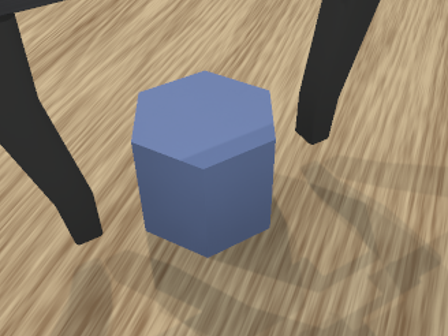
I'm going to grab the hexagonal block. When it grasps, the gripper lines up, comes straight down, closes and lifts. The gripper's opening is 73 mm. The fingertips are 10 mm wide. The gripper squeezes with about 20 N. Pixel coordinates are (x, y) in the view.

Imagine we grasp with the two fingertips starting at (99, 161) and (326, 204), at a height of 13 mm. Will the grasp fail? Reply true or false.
false
